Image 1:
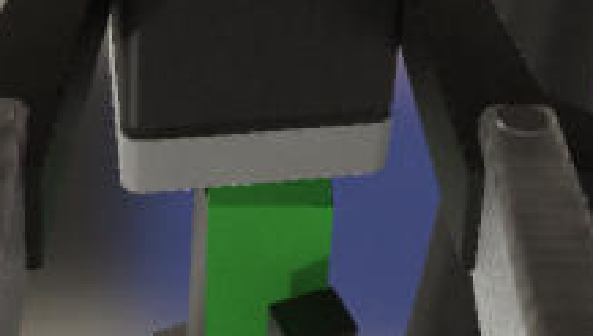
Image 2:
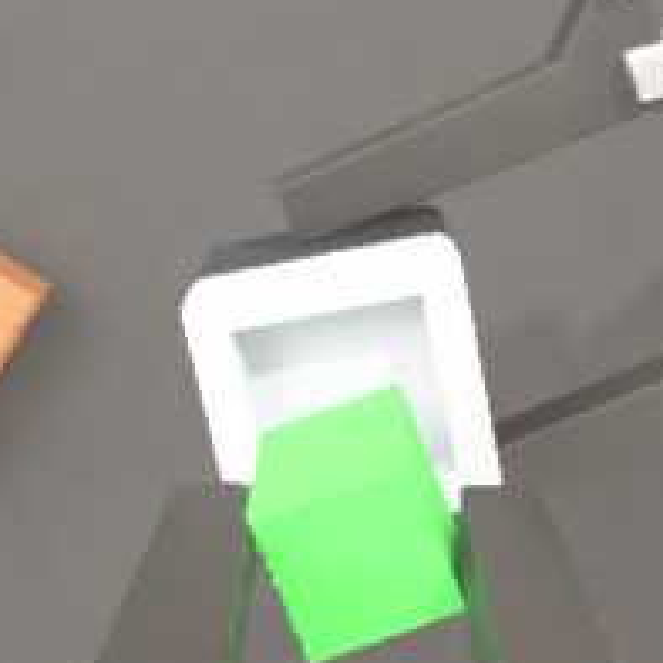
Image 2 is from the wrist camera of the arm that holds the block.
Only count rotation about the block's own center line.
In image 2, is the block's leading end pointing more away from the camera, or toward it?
Away
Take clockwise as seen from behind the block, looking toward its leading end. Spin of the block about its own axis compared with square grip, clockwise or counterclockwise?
Counterclockwise
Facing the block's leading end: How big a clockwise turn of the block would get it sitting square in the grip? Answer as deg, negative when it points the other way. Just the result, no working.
-22
